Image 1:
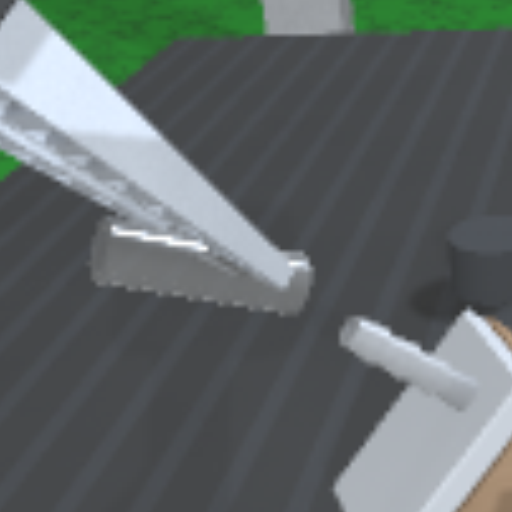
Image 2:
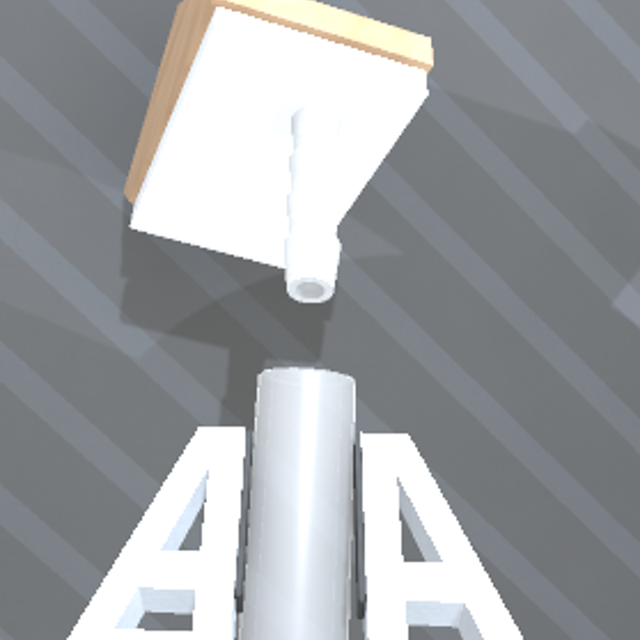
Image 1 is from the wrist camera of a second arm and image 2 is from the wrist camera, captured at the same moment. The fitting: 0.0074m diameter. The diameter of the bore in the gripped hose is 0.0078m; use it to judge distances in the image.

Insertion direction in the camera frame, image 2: [0.07, -0.70, 0.71]
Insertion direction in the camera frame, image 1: [0.76, 0.46, 0.47]
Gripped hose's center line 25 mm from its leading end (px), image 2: x=293, y=635
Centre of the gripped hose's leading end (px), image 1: x=298, y=284
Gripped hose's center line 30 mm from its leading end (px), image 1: x=133, y=255
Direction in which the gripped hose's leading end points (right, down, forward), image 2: [0.08, -0.88, 0.46]
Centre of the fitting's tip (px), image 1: x=349, y=330
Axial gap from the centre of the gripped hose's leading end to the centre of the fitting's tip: 13.2 mm
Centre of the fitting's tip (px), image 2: x=310, y=290
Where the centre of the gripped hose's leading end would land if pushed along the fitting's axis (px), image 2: x=310, y=277

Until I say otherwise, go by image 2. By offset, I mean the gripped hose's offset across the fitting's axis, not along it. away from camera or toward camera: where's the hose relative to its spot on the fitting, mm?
toward camera, 2.7 mm

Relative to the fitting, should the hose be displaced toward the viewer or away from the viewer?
Away from the viewer
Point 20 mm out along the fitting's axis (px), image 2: x=304, y=448
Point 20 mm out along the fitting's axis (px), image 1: x=259, y=281
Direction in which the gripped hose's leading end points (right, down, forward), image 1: [0.86, 0.18, 0.48]
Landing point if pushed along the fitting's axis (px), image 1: x=356, y=316

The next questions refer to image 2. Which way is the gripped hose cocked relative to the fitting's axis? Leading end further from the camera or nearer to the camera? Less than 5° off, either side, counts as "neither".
Nearer

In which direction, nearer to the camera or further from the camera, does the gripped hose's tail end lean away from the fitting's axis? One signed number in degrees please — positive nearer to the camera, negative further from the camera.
-17

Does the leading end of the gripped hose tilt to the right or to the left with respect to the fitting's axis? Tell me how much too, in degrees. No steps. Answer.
Right, 1°

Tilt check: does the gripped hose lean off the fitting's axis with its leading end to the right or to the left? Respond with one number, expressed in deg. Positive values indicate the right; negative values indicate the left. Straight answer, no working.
1
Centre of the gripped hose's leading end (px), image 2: x=307, y=377
